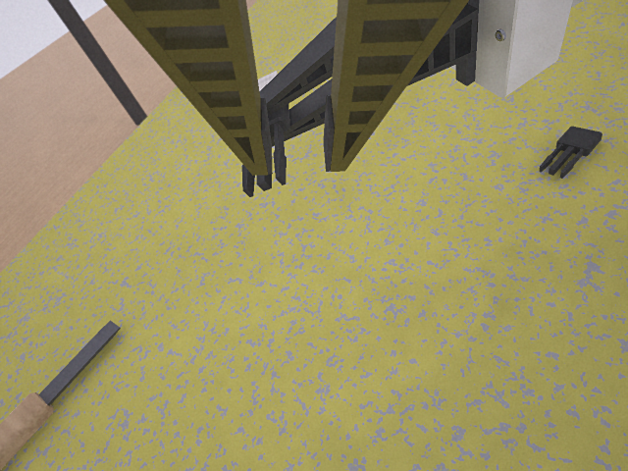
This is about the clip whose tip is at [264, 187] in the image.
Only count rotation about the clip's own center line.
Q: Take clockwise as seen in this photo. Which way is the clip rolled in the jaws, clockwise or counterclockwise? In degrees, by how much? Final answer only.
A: 9° counterclockwise
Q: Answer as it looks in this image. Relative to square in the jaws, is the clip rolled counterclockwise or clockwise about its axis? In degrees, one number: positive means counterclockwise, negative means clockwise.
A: 9
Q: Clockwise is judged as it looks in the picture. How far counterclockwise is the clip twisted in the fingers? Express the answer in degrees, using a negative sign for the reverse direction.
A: 9
